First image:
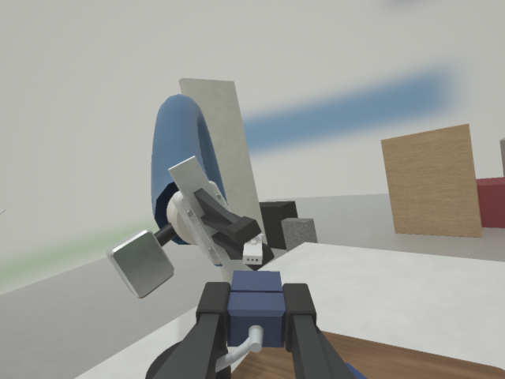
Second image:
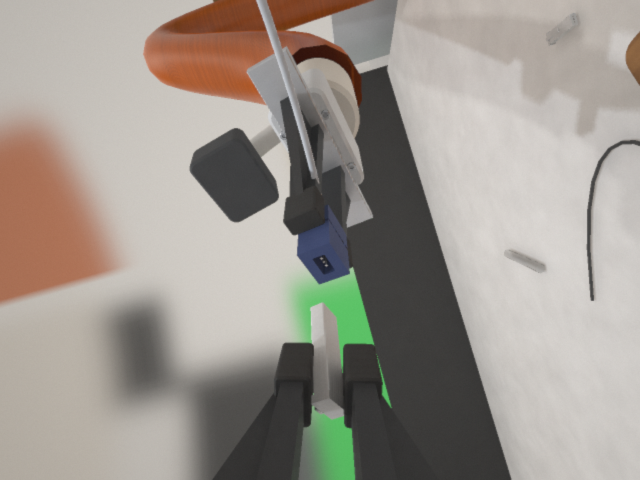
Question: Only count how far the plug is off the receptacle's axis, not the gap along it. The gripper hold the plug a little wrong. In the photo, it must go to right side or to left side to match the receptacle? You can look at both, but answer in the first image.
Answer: Right side
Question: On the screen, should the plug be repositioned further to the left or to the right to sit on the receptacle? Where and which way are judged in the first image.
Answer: It should be repositioned further to the right.
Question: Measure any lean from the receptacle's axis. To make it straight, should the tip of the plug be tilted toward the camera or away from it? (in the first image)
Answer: The tip should be tilted 3° away from the camera.
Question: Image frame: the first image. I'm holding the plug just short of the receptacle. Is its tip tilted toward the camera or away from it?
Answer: Toward the camera.
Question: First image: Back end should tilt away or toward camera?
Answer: toward
